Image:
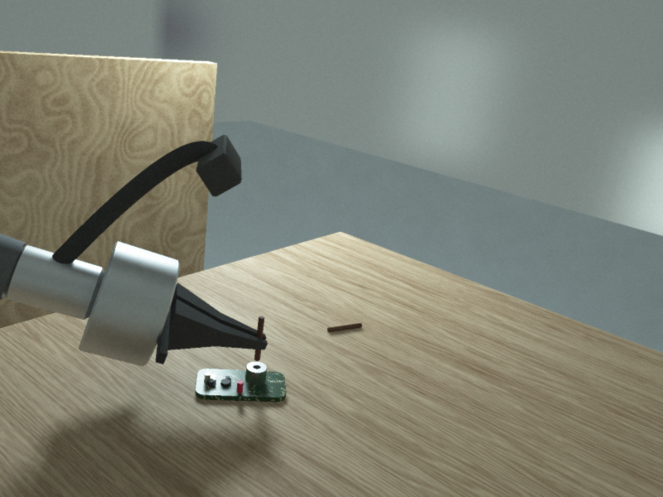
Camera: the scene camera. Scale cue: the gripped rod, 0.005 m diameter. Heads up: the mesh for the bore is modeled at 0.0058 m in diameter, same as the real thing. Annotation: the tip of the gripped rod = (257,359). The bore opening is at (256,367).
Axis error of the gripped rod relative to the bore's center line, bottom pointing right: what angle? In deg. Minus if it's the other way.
0
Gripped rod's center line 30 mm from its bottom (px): (260,327)
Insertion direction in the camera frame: [-0.13, 0.93, 0.34]
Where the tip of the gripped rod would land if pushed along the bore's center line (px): (256,367)
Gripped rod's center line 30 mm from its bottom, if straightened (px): (260,327)
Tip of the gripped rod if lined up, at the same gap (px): (257,359)
